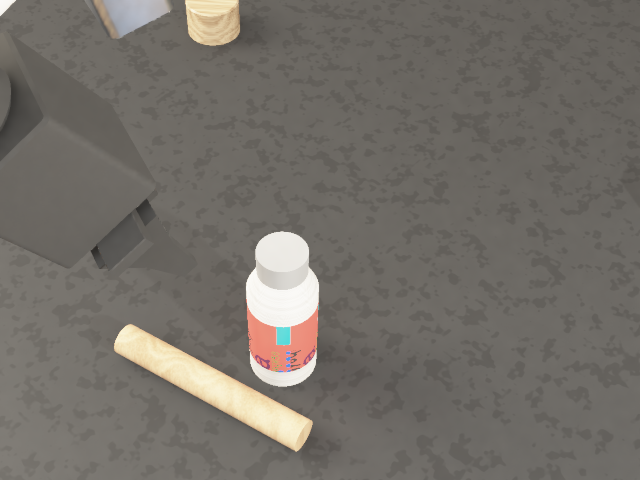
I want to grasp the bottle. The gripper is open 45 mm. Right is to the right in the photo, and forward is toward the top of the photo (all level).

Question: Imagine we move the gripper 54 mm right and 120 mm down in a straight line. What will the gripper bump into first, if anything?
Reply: The bottle
